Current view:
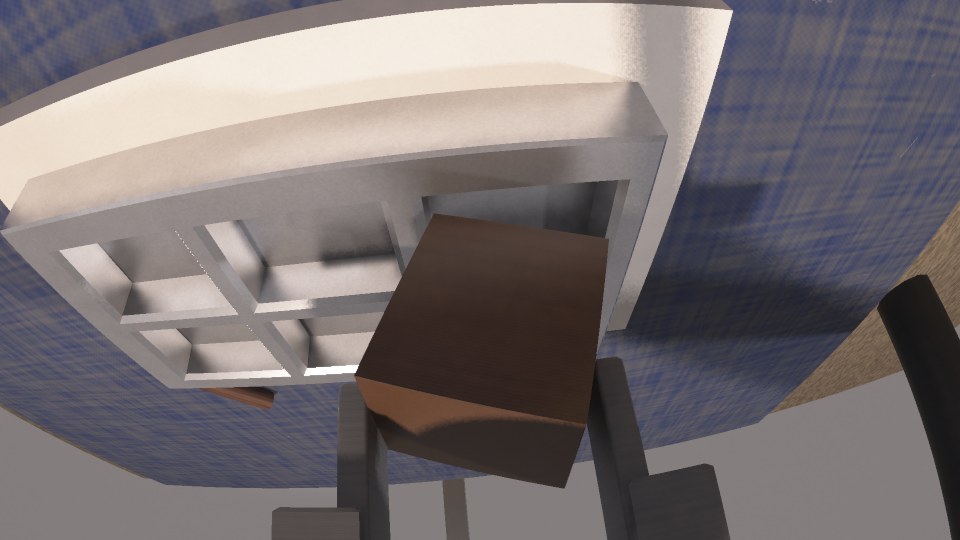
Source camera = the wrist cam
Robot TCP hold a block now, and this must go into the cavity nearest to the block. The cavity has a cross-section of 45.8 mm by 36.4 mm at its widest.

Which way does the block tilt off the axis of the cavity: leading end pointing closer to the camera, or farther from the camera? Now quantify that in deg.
12 deg farther
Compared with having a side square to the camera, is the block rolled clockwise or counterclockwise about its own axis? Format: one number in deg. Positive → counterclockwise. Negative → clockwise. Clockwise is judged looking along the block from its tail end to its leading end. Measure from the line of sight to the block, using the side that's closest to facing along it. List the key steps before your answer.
Across its leading end, its midline runs from (439, 260) to (599, 285)
Square to the camera, that would run from (439, 250) to (596, 294)
So it's rolled about 10° counterclockwise
Final answer: 10
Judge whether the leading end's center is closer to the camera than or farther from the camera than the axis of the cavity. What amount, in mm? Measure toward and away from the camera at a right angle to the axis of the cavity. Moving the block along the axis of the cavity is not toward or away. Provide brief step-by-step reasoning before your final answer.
Leading end at (518, 272), cavity at (521, 244)
Gap along the axis ≈ 9.8 mm
Pushed straight in, it lands at (512, 240)
Its miss has a component of 4.6 px closer to the camera
Scale that way ≈ 2.47 px/mm
Offset = 4.6 / 2.47 = 1.9 mm
Final answer: 1.9 mm closer
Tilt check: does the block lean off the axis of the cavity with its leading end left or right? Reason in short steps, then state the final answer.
Leading end at (518, 272)
30 mm back along its center line: (488, 377)
If it were straight, that would be at (537, 389)
The difference has a component of 45.2 px left
At about 4.92 px/mm, that's 45.2 / 4.92 = 9.2 mm
Its tail end leans asin(9.2 / 30) = 18° that way, so its leading end points right
Final answer: Right
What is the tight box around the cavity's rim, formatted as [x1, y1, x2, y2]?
[421, 185, 620, 292]
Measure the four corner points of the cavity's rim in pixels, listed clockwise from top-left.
(421, 203), (620, 185), (598, 276), (438, 292)
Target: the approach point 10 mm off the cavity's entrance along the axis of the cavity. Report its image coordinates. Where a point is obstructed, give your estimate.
(527, 276)
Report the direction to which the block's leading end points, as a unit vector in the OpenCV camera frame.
[0.24, -0.69, 0.68]
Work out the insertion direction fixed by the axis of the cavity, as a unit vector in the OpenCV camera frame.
[-0.10, -0.81, 0.59]
